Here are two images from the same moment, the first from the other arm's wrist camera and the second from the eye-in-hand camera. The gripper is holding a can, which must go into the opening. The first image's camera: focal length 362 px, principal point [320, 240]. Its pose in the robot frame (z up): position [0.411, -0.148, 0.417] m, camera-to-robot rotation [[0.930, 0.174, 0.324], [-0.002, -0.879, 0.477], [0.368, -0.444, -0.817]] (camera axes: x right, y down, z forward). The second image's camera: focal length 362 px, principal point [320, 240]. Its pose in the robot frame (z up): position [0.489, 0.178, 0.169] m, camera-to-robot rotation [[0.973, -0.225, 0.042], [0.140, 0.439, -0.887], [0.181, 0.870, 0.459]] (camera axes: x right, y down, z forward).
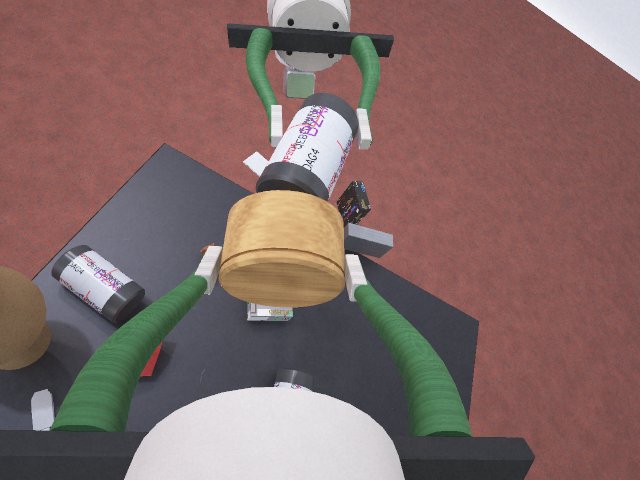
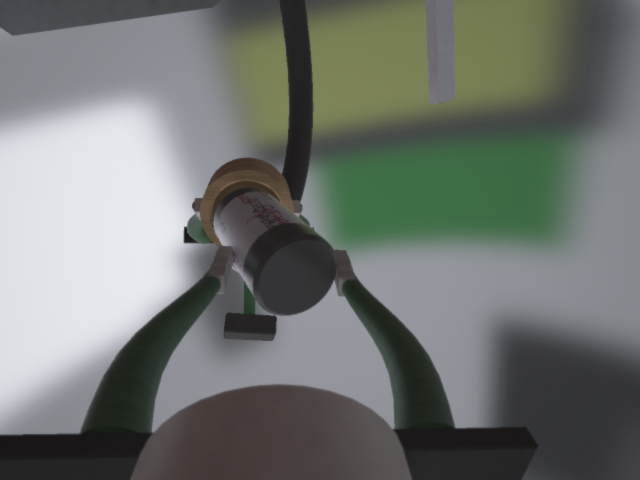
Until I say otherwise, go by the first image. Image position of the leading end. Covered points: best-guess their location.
[287, 202]
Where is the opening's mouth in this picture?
[286, 224]
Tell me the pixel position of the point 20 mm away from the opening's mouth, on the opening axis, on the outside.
[288, 194]
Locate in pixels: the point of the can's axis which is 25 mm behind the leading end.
[303, 172]
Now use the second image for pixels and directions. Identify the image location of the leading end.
[247, 219]
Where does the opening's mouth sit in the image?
[248, 215]
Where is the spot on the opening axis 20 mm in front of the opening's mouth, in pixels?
[247, 227]
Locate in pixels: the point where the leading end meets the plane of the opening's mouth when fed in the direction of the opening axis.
[248, 209]
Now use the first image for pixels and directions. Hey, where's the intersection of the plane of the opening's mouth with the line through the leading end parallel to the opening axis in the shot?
[286, 229]
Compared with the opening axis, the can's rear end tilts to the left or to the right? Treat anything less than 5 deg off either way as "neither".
Right
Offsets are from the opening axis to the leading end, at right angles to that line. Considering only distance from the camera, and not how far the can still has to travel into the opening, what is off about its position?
It is too far from the camera
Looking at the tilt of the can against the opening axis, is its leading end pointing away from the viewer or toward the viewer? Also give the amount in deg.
1 deg toward
